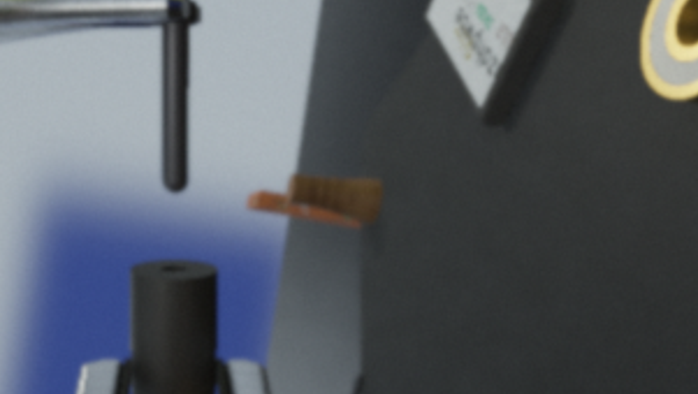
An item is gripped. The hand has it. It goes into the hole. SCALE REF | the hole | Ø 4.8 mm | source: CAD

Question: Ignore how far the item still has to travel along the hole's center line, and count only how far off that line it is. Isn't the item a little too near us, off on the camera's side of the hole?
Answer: Yes
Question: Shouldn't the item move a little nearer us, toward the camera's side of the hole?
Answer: No
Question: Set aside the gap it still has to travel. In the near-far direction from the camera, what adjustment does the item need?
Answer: Move it farther from the camera.
